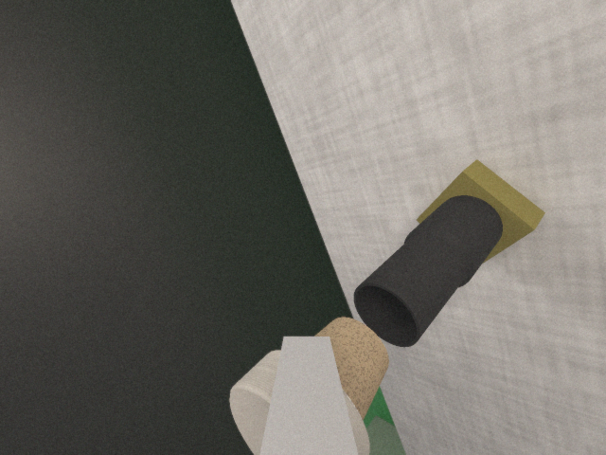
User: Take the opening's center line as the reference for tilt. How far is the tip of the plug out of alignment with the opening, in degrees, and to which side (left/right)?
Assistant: 3 degrees, left

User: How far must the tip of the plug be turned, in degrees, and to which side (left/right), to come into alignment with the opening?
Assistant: 3 degrees, right

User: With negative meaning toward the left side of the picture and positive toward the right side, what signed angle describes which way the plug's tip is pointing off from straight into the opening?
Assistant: -3°

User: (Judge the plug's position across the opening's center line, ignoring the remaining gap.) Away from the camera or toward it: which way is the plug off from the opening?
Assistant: toward

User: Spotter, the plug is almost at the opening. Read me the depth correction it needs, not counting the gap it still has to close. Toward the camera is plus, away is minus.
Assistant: -4.2 mm

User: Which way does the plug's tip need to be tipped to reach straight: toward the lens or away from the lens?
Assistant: Toward the lens, by 9°.

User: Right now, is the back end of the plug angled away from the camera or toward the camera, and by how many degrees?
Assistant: Toward the camera, 9 degrees
